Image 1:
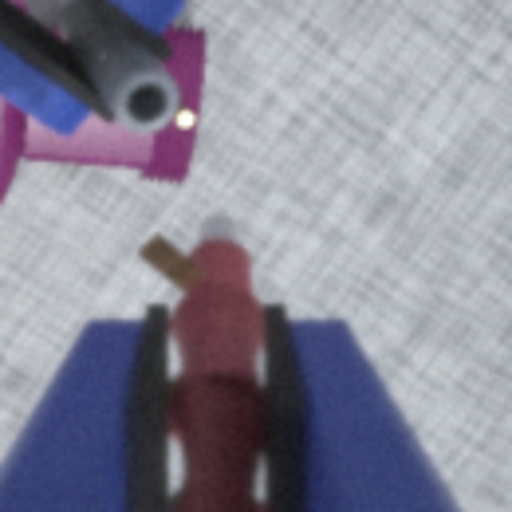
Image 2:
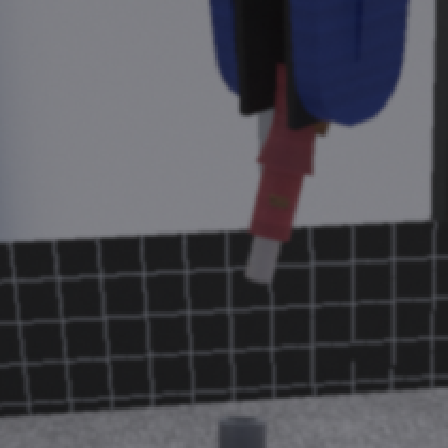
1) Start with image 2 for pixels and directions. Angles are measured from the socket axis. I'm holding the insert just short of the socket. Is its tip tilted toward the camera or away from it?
Away from the camera.
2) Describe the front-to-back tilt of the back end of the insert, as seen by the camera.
Leaning toward the camera
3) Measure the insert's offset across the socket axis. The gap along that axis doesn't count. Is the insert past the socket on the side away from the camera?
Yes
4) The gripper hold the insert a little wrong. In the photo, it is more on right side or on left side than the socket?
Right side
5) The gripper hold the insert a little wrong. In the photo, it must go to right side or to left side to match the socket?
Left side
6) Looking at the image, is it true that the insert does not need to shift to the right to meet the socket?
Yes
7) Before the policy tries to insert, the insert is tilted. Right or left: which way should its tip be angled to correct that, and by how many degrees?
Right, 13 degrees
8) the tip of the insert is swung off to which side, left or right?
left
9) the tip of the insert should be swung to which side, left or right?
right
